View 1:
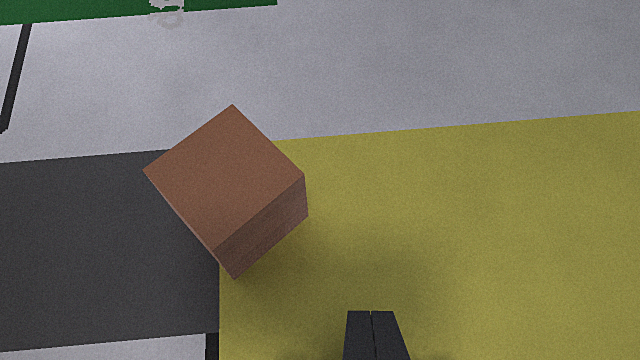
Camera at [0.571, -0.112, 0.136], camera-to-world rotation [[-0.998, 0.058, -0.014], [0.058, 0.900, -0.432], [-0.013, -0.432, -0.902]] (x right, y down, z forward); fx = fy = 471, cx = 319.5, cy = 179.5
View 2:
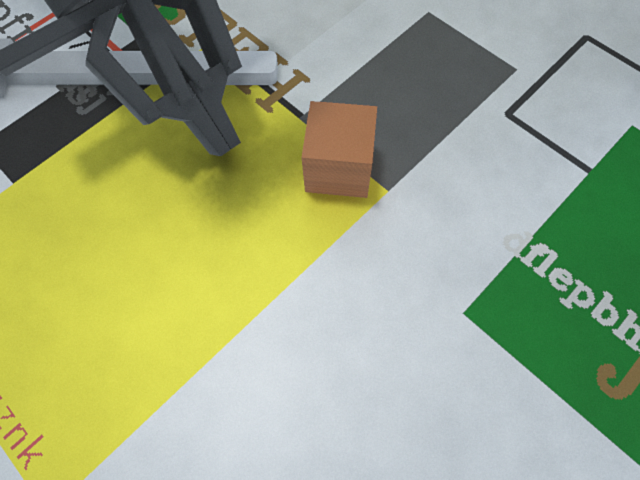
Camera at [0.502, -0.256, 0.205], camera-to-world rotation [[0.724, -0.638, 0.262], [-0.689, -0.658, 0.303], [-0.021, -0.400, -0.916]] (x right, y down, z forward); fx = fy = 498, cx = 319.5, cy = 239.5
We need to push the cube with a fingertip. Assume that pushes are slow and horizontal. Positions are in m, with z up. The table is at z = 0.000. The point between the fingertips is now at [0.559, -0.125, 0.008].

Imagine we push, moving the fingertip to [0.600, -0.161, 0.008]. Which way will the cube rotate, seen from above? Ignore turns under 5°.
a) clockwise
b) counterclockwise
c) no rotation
a

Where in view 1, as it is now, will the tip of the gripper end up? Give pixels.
[216, 224]

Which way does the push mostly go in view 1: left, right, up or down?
left

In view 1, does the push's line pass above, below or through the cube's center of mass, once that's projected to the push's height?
Below it
